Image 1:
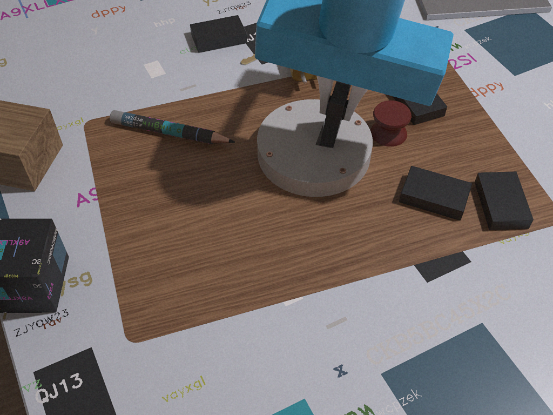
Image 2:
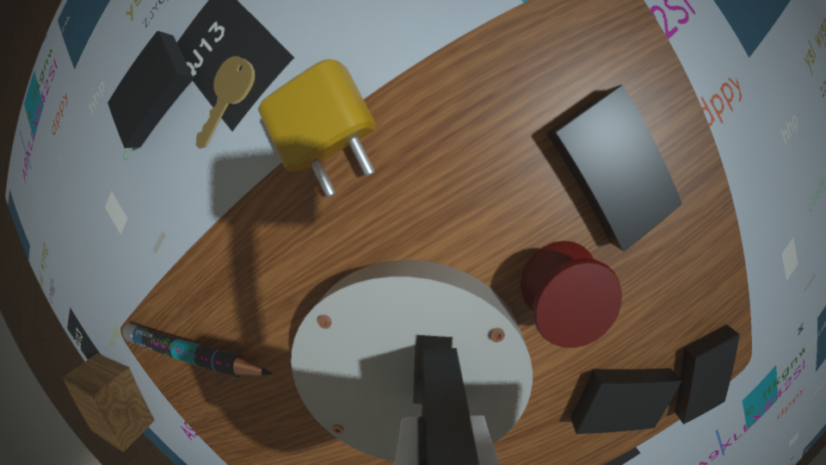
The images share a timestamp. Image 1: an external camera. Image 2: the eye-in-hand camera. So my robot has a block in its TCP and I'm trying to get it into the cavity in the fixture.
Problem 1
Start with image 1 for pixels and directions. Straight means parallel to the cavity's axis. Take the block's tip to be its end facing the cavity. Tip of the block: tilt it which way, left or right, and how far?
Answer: 6° to the right
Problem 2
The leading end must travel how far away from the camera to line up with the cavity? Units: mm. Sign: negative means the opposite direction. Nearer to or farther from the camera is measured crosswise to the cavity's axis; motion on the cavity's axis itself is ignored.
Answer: 3.1
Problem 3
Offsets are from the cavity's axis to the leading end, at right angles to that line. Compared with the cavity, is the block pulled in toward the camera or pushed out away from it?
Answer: Pulled in
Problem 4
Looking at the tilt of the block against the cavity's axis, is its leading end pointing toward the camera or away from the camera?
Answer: Away
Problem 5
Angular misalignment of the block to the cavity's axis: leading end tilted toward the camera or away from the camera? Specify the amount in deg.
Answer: 2° away
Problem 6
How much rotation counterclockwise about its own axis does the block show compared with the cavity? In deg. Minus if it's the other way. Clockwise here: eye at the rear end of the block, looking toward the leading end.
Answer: 1
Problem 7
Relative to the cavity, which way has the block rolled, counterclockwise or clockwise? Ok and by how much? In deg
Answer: 1° counterclockwise
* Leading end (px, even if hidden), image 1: (330,133)
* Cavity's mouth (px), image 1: (328,132)
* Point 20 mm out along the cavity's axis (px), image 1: (329,118)
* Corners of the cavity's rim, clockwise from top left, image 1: (325,117), (340,121), (330,148), (315,144)
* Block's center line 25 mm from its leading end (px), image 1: (334,116)
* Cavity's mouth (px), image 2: (431,373)
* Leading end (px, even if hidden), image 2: (438,381)
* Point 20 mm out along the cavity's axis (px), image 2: (428,402)
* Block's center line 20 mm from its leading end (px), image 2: (441,412)
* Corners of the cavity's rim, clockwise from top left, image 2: (415,334), (453,336), (446,405), (412,403)
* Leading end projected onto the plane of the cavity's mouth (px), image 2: (438,377)
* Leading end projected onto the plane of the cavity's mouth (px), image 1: (330,135)
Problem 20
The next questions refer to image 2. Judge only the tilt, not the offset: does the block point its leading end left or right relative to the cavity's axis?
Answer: Left
